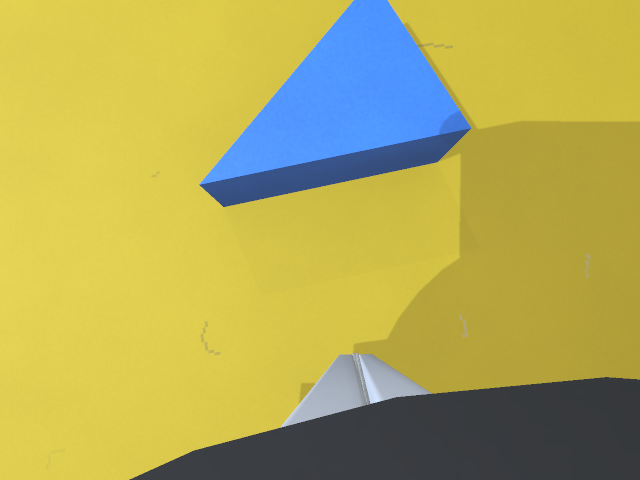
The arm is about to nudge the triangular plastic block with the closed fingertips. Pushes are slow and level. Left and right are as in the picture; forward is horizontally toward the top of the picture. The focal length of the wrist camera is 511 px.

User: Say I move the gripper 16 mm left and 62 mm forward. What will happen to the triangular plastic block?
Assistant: It slides, and turns clockwise by about 45° (seen from above).
